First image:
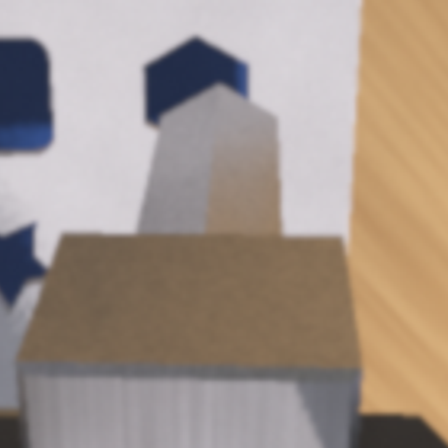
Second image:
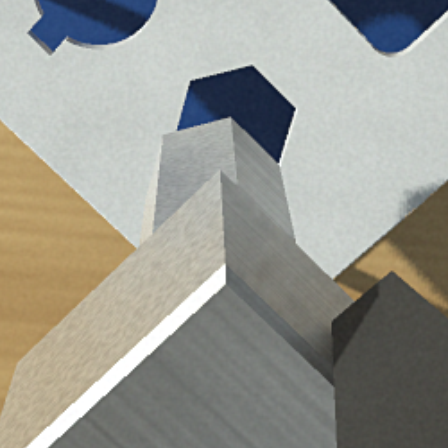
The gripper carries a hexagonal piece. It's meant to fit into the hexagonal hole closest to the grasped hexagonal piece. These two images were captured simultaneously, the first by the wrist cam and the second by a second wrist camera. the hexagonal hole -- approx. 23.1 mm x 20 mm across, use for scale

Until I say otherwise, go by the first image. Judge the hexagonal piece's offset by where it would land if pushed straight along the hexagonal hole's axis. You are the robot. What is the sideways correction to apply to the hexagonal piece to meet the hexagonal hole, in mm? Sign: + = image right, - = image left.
-3.7 mm
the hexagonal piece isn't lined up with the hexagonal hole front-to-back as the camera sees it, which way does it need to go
forward, toward the camera
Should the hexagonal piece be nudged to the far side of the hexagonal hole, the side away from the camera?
No
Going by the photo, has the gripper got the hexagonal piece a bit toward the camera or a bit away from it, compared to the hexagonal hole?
A bit away from the camera, 1.0 mm.
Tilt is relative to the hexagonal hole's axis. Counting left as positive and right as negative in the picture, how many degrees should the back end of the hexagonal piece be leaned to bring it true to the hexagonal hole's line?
-3°
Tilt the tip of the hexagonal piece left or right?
Left
